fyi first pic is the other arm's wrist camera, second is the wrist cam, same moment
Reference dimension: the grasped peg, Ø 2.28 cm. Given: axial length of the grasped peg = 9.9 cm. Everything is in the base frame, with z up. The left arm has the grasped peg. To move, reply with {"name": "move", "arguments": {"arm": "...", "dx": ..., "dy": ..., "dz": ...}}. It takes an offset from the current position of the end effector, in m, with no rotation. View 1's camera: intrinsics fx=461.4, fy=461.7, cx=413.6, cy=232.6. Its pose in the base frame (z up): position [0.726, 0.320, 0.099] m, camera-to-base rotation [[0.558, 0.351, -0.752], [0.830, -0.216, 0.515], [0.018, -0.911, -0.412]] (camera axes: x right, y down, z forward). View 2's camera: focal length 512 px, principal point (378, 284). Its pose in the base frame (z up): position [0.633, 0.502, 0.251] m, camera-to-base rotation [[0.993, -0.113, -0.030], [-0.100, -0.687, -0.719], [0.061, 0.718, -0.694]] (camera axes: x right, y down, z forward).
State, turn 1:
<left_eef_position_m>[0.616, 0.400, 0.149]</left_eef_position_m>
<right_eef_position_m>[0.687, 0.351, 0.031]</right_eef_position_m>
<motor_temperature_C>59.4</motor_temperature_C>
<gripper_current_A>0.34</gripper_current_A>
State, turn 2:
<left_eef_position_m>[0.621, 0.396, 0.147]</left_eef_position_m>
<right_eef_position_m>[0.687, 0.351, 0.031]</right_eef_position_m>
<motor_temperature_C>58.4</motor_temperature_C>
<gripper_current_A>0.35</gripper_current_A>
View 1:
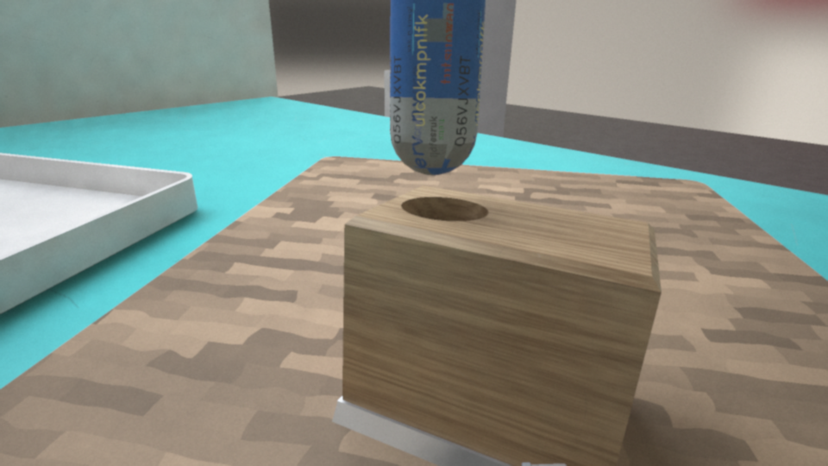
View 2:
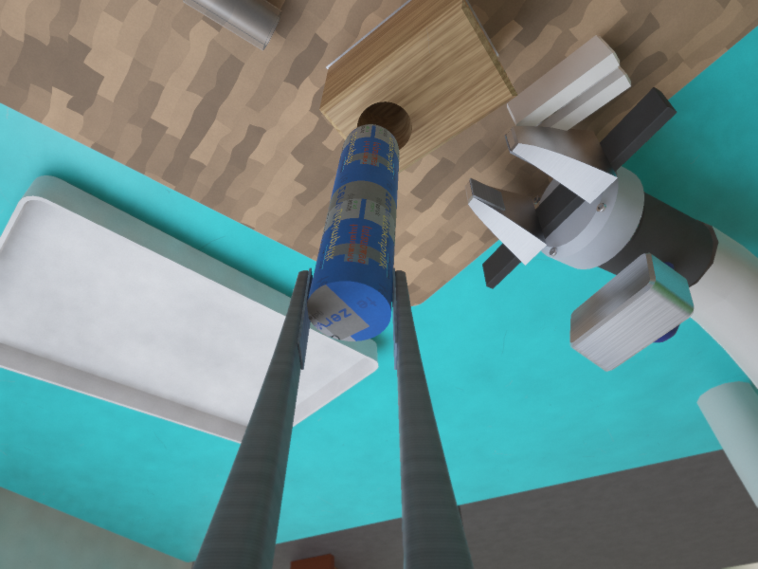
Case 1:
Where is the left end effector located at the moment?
[0.621, 0.396, 0.147]
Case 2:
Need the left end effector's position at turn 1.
[0.616, 0.400, 0.149]
